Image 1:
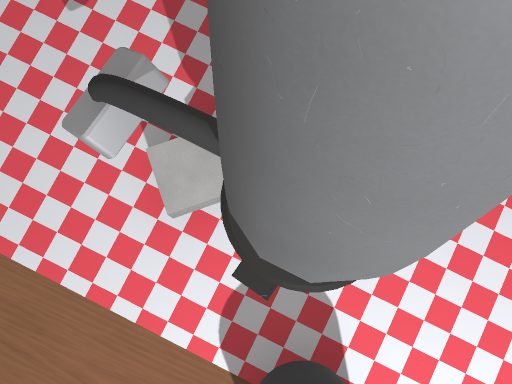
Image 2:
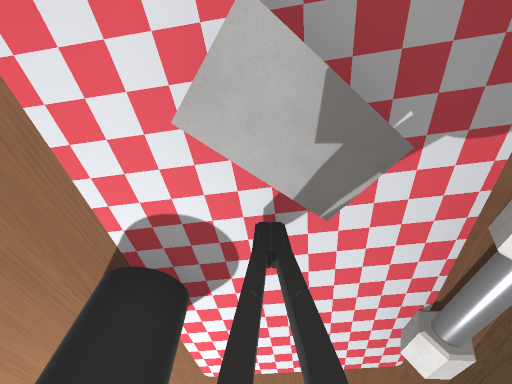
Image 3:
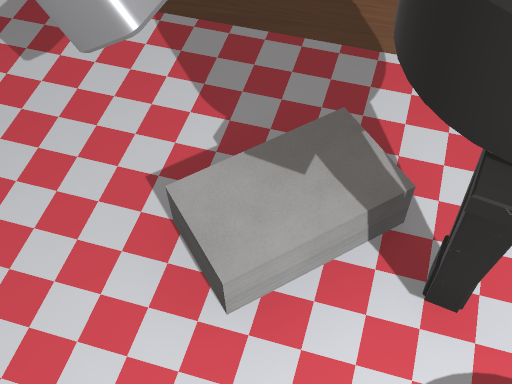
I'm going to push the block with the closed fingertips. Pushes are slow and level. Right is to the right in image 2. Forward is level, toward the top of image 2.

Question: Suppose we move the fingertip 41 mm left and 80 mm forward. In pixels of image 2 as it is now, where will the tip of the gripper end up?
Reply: [185, 101]

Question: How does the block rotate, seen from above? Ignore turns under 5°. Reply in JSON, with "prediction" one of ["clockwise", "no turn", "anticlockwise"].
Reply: {"prediction": "clockwise"}

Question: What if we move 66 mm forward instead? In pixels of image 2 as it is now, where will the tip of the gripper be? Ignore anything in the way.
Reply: [274, 131]

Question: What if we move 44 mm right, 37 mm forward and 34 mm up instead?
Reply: [374, 222]
